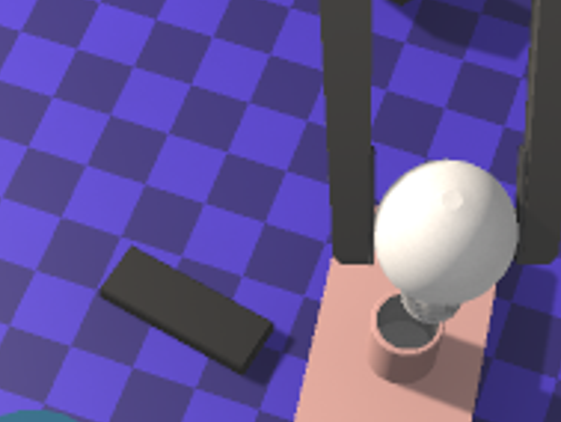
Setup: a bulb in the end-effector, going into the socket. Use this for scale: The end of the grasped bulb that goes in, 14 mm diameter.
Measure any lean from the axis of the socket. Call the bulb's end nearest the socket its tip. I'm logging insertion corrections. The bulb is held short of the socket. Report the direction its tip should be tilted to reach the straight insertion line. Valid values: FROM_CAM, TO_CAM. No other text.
TO_CAM
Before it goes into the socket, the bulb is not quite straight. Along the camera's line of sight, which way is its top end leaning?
Toward the camera
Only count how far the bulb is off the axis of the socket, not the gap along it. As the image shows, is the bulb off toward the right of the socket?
Yes
